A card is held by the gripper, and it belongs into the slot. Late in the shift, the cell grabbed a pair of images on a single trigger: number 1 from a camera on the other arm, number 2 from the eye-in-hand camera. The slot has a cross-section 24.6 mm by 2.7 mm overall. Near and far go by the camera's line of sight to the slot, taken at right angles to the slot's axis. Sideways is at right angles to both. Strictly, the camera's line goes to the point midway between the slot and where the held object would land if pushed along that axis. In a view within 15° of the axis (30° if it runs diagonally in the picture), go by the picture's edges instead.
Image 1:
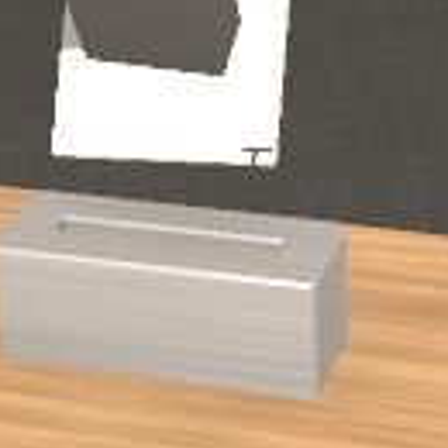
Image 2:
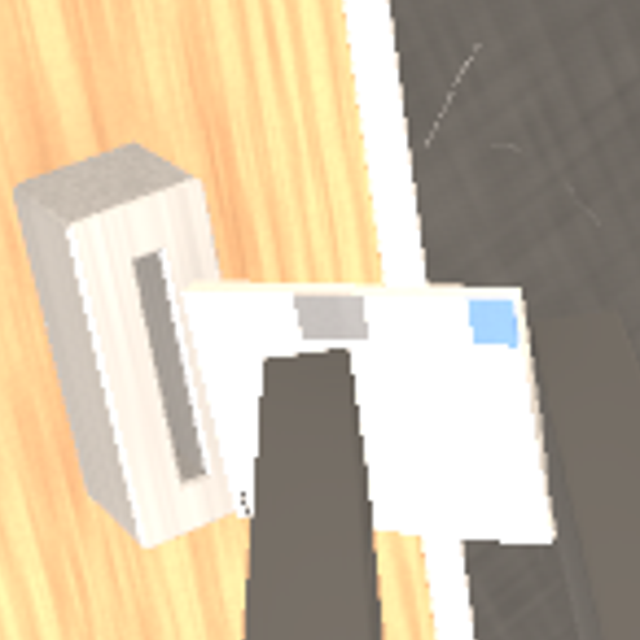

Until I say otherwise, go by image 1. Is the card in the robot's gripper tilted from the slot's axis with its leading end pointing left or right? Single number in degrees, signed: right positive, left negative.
-8
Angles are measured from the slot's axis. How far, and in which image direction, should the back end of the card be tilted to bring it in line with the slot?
8° to the left
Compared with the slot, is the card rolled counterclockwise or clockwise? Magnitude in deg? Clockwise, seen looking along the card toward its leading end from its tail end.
0°
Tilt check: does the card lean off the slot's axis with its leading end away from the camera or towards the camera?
Towards
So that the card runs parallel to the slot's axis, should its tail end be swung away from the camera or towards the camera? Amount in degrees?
Towards, 33°
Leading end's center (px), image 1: x=162, y=160
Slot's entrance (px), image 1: x=167, y=234
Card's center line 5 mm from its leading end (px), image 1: x=166, y=113
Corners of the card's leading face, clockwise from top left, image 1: x=51, y=154, x=270, y=164, x=275, y=167, x=59, y=157
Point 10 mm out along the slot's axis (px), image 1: x=162, y=149
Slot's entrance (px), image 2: x=172, y=371
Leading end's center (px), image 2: x=214, y=402
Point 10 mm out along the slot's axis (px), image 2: x=220, y=408
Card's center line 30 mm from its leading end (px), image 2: x=514, y=419
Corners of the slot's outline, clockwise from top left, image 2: x=135, y=261, x=161, y=252, x=207, y=474, x=183, y=484
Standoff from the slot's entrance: 8.7 mm
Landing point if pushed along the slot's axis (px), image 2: x=173, y=370
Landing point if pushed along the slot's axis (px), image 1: x=167, y=233
